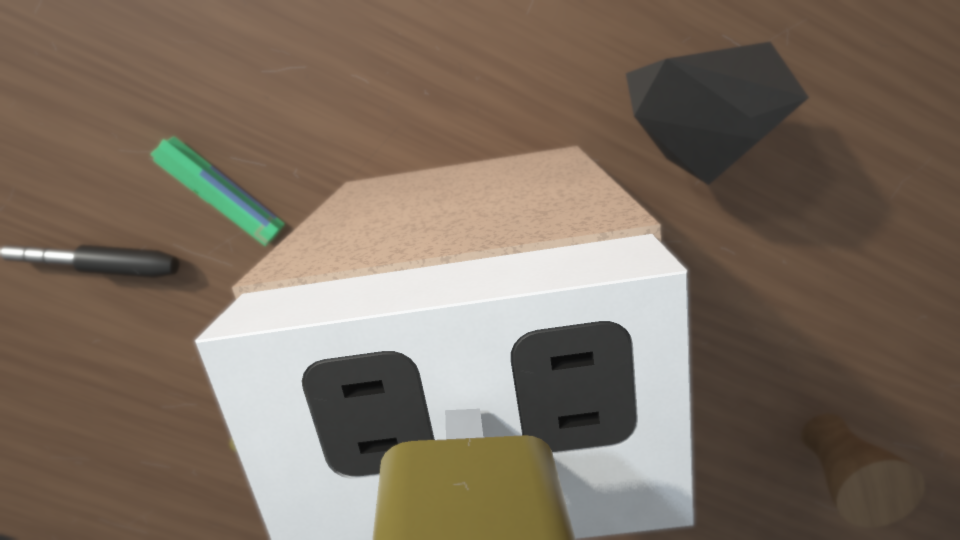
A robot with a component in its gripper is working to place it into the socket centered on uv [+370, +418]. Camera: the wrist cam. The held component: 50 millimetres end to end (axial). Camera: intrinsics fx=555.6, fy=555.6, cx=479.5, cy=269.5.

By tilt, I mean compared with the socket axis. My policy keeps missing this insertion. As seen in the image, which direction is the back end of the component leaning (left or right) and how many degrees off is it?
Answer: Right, 5 degrees
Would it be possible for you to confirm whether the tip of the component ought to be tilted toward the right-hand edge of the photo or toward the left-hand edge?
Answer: It ought to be tilted toward the right-hand edge.
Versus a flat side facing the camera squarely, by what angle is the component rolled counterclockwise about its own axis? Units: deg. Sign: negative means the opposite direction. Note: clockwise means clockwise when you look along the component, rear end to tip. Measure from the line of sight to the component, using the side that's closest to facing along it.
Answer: -3
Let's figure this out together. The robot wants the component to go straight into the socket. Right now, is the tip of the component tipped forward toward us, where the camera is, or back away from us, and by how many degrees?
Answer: Forward toward us, 4 degrees.
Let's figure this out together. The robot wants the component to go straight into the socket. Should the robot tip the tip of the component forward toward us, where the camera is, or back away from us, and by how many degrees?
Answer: Back away from us, 4 degrees.
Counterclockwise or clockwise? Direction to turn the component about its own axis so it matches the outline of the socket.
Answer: counterclockwise
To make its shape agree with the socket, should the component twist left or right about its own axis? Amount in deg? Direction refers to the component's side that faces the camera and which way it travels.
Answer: 9° left
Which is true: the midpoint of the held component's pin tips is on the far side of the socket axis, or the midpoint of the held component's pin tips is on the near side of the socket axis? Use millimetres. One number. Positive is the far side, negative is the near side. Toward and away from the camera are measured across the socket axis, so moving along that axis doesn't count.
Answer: 0.6
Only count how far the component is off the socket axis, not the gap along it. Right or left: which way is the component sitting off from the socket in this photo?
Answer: right
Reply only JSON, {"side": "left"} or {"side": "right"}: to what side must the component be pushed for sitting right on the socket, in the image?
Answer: {"side": "left"}
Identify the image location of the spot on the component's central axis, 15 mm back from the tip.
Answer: x=467, y=503
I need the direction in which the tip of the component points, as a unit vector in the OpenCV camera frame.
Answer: [-0.08, -0.43, 0.90]
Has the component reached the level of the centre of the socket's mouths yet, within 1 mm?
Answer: yes
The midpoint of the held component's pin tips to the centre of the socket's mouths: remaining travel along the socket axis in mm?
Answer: 0.9 mm
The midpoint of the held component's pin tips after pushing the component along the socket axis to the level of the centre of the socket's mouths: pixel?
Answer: x=463, y=435
